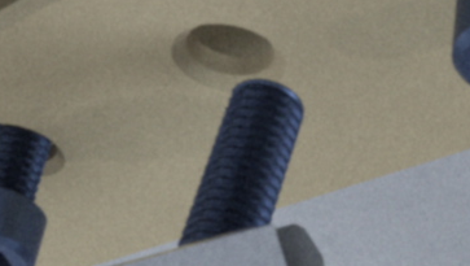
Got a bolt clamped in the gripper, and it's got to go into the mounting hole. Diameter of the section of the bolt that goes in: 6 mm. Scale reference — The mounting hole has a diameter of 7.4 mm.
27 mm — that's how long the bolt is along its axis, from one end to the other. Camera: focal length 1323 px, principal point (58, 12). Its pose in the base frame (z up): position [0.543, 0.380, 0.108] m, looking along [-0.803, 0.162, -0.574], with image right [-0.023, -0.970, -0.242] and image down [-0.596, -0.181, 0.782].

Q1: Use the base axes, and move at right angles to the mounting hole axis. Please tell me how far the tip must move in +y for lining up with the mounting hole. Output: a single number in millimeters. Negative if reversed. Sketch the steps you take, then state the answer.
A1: Move right ≈ -3.8 mm, along [-0.02, -1.00, 0.00]
Move away from the camera ≈ 1.8 mm, along [-1.00, 0.02, 0.00]
y: -3.8 × -1.0 + 1.8 × 0.02 = 3.8 mm
Final answer: +3.8
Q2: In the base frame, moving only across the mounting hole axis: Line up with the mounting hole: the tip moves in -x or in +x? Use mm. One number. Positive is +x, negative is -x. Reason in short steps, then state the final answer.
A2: Move right ≈ -3.8 mm, along [-0.02, -1.00, 0.00]
Move away from the camera ≈ 1.8 mm, along [-1.00, 0.02, 0.00]
x: -3.8 × -0.02 + 1.8 × -1.0 = -1.7 mm
Final answer: -1.7
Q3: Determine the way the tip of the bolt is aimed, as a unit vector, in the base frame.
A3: [-0.06, -0.11, -0.99]
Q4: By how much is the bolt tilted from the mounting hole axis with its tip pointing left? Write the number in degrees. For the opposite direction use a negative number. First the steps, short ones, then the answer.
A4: Tip at (268, 101)
10 mm back along its center line: (234, 204)
If it were straight, that would be at (248, 212)
The difference has a component of 15.2 px left
At about 13.65 px/mm, that's 15.2 / 13.65 = 1.1 mm
Its back end leans asin(1.1 / 10) = 6° that way, so its tip points right
Final answer: -6
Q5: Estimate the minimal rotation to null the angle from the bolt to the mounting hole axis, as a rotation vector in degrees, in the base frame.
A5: [6, -4, 0]
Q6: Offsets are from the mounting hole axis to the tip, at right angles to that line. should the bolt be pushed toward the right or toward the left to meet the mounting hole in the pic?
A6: toward the left
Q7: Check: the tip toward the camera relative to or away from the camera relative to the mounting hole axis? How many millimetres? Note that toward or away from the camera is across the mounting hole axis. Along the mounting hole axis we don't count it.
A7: Toward, 1.8 mm
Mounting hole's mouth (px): (227, 59)
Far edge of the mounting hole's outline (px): (223, 84)
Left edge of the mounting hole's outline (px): (183, 50)
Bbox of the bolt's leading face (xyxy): [233, 76, 304, 125]
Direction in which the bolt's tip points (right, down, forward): [0.35, -0.72, 0.60]
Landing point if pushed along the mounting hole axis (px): (276, 55)
